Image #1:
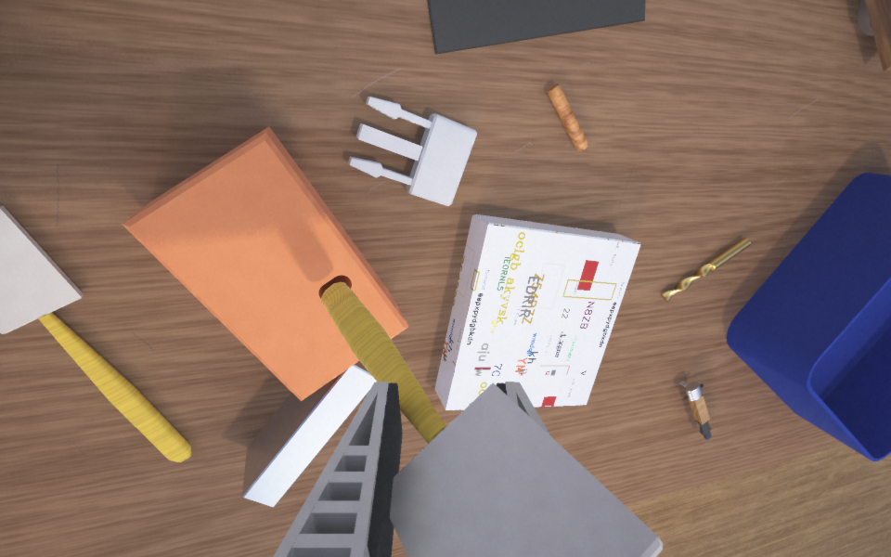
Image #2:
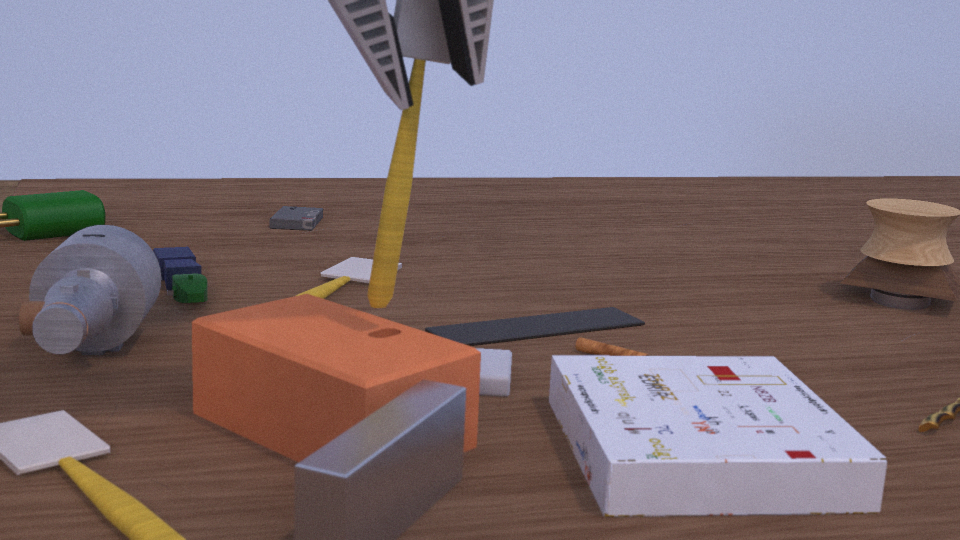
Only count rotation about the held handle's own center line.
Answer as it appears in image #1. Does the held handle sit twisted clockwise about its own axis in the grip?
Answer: no

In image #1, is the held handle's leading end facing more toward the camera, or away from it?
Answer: away

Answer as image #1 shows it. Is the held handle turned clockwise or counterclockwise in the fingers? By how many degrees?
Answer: 34° counterclockwise

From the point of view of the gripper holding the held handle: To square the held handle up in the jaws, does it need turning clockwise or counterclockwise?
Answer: clockwise
